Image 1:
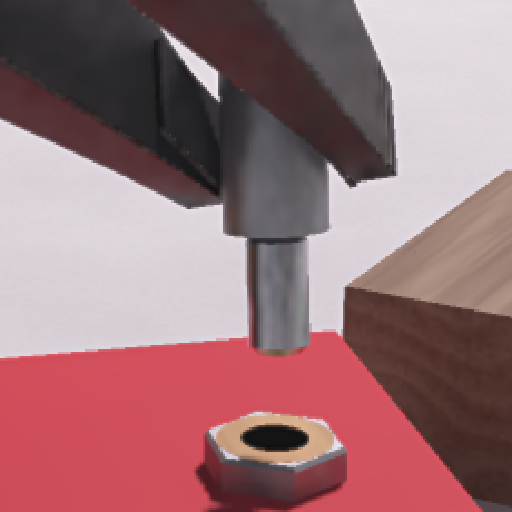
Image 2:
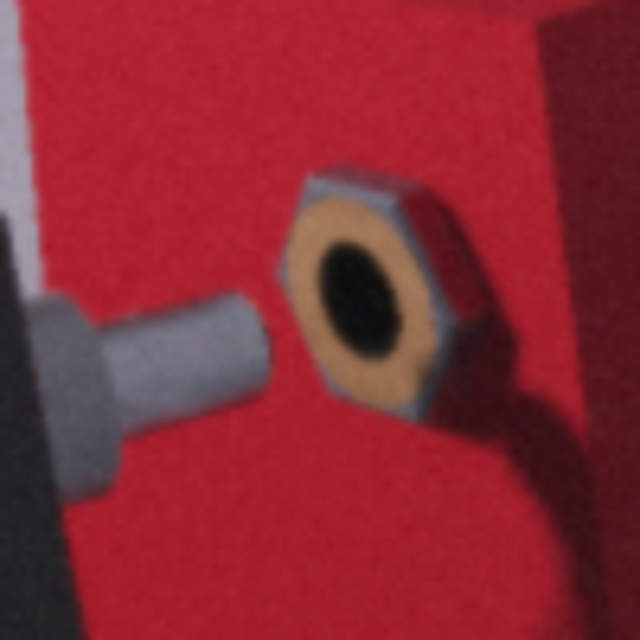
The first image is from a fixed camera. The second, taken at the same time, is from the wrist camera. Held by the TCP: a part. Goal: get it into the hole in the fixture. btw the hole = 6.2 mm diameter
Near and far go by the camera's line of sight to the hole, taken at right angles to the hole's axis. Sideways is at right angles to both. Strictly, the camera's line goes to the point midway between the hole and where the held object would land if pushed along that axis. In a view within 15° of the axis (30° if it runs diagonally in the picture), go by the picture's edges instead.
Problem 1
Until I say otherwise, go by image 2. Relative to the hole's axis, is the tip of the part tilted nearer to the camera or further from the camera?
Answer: nearer
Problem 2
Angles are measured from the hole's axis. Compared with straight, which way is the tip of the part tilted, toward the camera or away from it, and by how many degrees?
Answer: Toward the camera, 10°
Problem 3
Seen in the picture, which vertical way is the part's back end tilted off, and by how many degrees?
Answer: Up, 5°
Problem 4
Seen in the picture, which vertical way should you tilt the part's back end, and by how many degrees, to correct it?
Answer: Down, 5°
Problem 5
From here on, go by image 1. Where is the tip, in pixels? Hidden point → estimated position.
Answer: [279, 352]
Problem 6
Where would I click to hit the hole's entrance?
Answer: [275, 438]
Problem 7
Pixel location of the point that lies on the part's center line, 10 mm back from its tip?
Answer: [276, 241]
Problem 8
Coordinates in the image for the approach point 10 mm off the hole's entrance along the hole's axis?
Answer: [277, 335]
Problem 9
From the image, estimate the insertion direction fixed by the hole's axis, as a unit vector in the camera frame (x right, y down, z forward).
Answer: [0.03, 0.92, 0.40]
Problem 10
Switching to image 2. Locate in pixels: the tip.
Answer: [252, 340]
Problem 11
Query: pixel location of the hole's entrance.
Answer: [359, 300]
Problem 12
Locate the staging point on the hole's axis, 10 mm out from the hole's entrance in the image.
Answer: [230, 355]
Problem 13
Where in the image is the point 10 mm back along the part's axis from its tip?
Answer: [90, 388]
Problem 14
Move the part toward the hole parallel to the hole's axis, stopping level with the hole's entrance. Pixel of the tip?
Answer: [358, 296]
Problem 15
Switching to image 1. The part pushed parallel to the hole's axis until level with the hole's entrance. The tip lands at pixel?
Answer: [277, 438]
